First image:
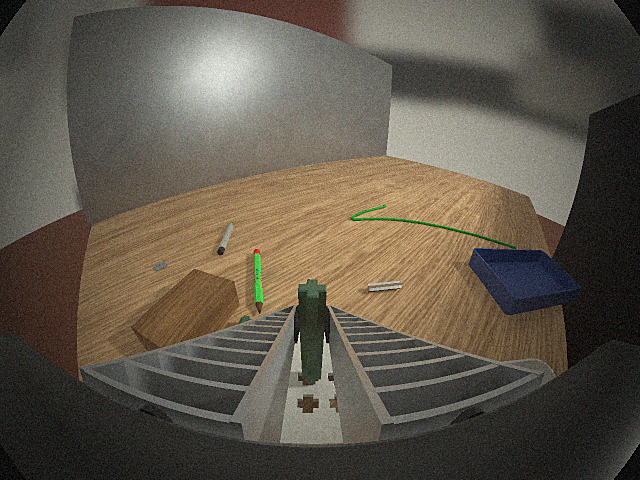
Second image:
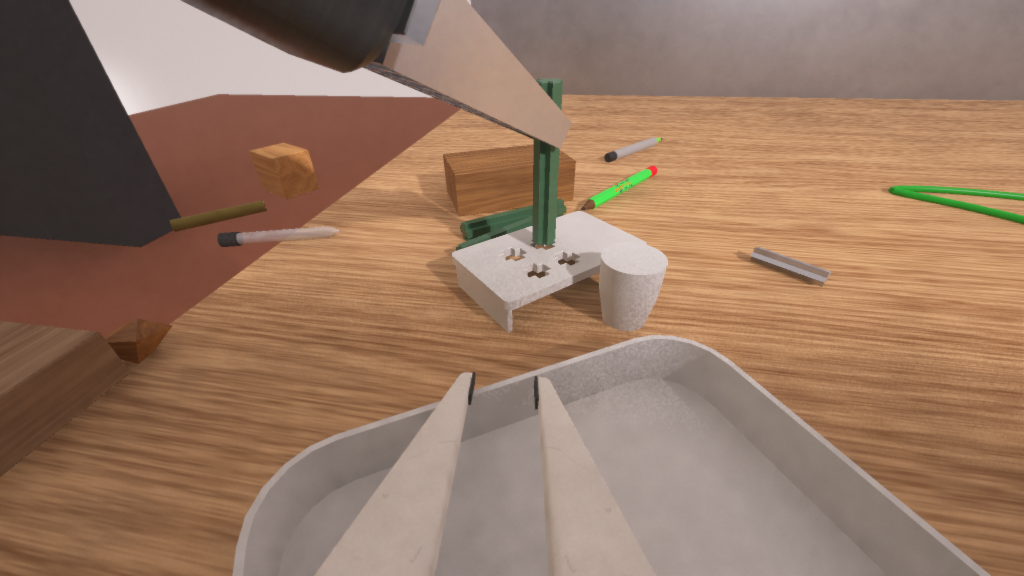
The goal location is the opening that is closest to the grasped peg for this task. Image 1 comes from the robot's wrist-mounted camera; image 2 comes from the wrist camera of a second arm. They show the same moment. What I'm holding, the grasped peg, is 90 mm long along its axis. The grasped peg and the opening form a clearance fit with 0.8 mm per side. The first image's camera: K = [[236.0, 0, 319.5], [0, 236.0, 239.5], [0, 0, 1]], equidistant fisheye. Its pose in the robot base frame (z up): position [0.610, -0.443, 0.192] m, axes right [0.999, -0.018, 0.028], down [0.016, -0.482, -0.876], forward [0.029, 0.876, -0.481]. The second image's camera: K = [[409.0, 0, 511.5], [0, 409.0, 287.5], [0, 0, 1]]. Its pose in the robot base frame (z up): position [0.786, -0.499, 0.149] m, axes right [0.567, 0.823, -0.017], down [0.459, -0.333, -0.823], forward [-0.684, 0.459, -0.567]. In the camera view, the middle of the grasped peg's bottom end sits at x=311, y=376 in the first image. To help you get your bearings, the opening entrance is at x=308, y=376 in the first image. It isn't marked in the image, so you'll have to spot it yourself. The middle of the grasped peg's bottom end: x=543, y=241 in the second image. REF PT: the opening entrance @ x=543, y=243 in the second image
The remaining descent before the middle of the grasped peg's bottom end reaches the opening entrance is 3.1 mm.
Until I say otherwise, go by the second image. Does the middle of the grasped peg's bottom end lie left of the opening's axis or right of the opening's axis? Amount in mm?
0.4 mm right
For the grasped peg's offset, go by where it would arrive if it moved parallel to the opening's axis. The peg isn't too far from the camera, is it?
No, it isn't.
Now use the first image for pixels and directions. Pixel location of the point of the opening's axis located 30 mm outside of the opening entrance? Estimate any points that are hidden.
x=307, y=356
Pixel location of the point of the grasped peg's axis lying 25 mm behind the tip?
x=311, y=359
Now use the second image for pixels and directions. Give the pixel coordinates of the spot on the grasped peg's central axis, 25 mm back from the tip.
x=544, y=203
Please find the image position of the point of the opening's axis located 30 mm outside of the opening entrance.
x=544, y=198
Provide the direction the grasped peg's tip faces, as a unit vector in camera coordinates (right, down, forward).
[0.02, 0.82, 0.57]
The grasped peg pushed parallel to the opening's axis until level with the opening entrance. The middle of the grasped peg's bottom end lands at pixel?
x=543, y=245
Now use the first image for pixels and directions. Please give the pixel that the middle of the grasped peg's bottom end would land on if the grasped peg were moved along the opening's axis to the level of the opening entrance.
x=311, y=378
